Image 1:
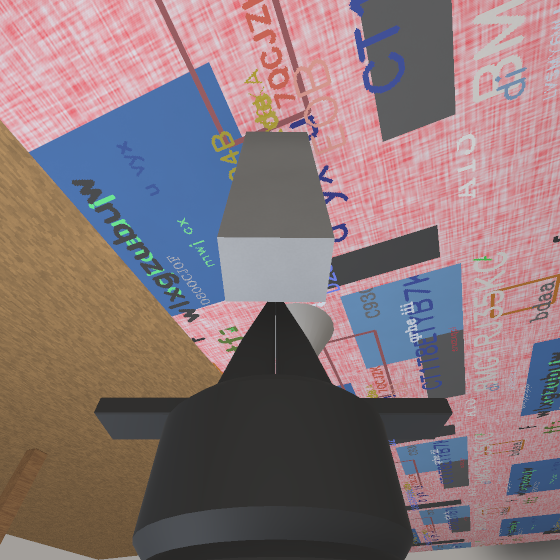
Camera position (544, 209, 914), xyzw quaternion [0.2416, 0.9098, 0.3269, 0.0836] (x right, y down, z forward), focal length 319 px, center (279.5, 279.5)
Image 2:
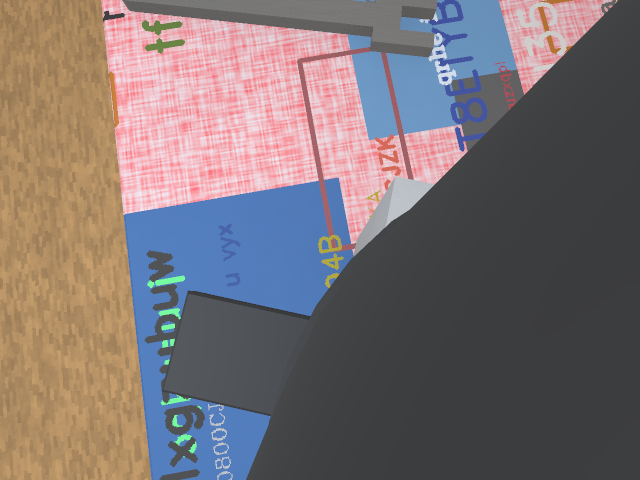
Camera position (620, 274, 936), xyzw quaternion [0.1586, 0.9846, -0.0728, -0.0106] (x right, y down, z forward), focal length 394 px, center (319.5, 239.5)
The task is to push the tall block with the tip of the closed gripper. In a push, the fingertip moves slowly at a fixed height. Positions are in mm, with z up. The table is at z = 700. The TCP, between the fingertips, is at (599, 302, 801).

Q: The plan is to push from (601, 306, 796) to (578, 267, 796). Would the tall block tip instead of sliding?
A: Yes.
